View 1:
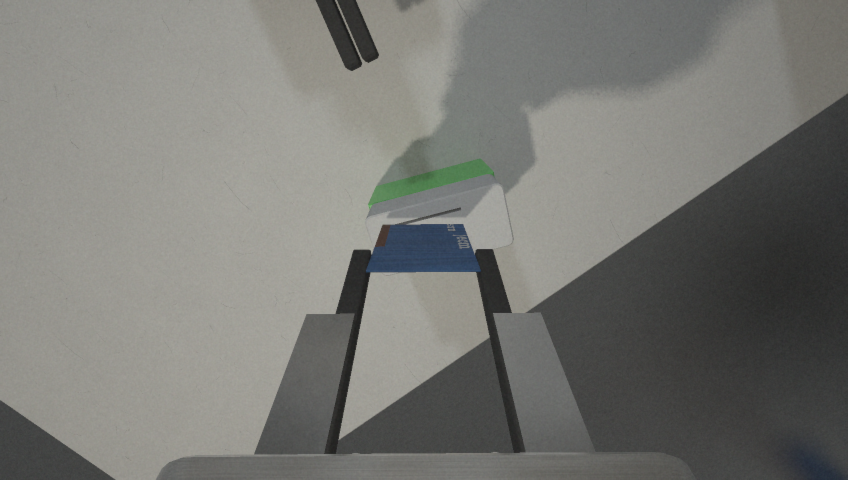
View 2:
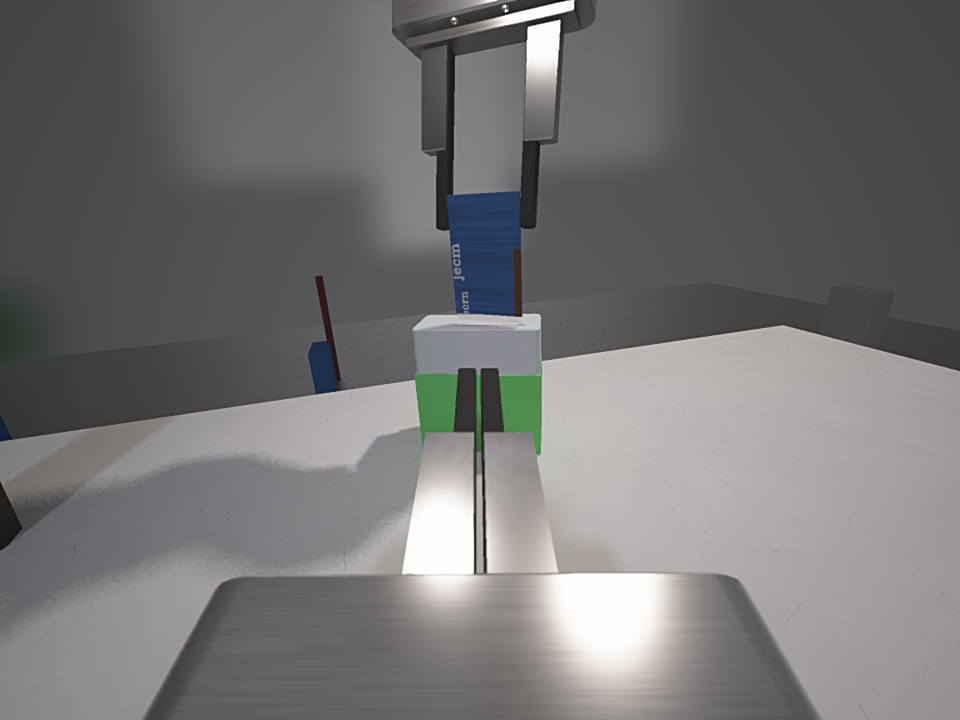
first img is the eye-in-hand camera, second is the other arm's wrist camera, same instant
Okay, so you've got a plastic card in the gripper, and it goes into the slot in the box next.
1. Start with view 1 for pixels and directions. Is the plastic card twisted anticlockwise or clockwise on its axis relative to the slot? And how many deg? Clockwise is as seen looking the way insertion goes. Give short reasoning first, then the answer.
Across its tip, its midline runs from (384, 224) to (461, 224)
Matched to the slot, that would run from (386, 234) to (460, 215)
So it's rolled about 15° clockwise
=> Clockwise, 15 degrees

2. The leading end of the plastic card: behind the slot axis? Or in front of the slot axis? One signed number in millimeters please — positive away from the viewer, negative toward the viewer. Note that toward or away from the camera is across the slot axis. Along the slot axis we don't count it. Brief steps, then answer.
View 1: tip at (422, 224), slot at (421, 218)
View 2: tip at (488, 314), slot at (488, 325)
Let g be the gap along the axis, d the offset away from view 1's camera, and s the offset to the right in view 1
s ≈ 0.4 mm
In view 1 it looks 4.1 mm out along the axis: 0.28 g + 0.96 d = 4.1
In view 2 it looks 7.9 mm out along the axis: 0.96 g + 0.25 d + 0.09 s = 7.9
Solving: g = 7.7 mm, d = 2.0 mm
=> 2.0

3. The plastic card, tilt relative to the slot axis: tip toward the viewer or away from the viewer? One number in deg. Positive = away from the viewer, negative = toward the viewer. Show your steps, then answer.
Tip at (422, 224)
50 mm back along its center line: (423, 247)
If it were straight, that would be at (424, 251)
The difference has a component of 3.8 px toward the viewer
At about 1.68 px/mm, that's 3.8 / 1.68 = 2.3 mm
Its tail end leans asin(2.3 / 50) = 3° that way, so its tip points away from the viewer
=> 3
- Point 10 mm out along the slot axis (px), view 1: (422, 223)
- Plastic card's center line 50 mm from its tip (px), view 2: (484, 247)
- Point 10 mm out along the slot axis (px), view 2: (487, 312)
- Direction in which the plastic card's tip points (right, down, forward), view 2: [0.06, 0.92, 0.38]
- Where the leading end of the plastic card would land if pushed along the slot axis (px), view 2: (488, 324)
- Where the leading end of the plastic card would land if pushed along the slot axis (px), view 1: (422, 221)
